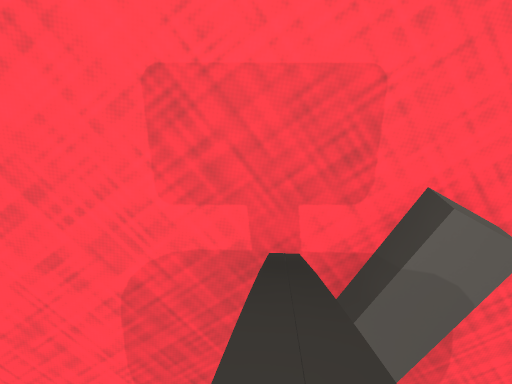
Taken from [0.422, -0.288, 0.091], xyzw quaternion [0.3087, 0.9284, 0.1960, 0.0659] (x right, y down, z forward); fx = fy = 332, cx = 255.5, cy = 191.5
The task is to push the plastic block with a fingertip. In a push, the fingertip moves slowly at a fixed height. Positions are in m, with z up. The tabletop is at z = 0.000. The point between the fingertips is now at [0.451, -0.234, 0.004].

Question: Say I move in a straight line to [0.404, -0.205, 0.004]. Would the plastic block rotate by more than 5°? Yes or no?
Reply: Yes

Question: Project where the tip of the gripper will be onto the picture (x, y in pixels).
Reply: [465, 243]

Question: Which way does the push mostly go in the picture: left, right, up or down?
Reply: right

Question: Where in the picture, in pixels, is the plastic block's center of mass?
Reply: [406, 296]

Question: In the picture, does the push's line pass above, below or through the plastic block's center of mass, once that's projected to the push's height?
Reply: Above it
